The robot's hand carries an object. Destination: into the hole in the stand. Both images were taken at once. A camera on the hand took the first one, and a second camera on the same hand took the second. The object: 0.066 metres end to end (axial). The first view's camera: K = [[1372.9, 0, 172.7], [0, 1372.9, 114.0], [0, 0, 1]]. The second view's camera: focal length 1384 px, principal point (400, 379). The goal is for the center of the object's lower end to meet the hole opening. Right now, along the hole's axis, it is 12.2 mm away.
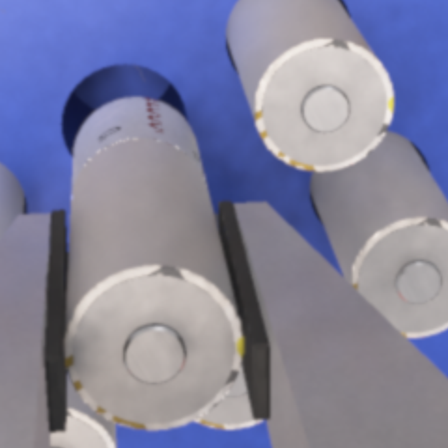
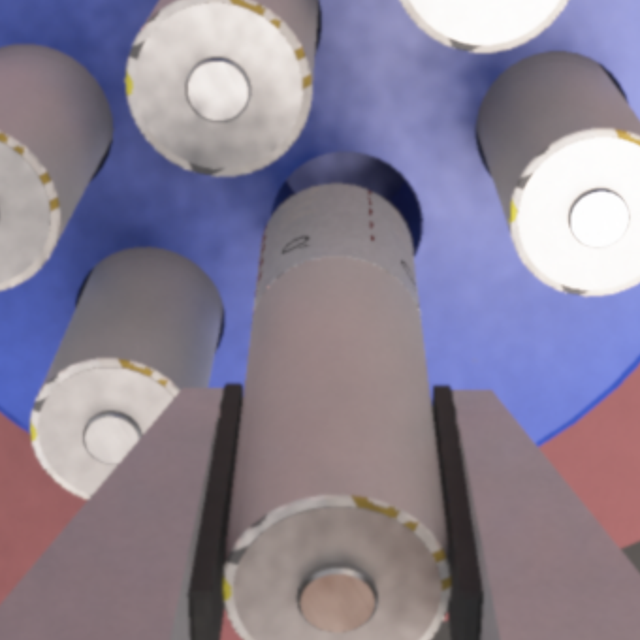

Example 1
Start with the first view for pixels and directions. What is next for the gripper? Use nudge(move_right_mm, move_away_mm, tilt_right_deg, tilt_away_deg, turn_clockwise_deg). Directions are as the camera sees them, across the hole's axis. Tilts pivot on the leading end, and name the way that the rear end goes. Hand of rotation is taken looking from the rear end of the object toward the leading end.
nudge(-1.3, -0.7, 0, 4, 0)
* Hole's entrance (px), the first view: (124, 124)
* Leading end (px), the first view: (135, 156)
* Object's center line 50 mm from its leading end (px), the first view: (148, 292)
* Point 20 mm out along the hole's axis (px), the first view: (128, 172)
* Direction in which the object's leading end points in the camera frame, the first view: [-0.05, -0.27, 0.96]
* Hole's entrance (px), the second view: (346, 225)
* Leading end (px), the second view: (336, 254)
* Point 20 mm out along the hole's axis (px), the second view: (347, 283)
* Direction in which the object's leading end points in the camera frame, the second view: [-0.04, -0.49, 0.87]
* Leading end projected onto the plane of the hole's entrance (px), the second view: (336, 220)
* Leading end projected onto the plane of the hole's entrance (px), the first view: (133, 128)
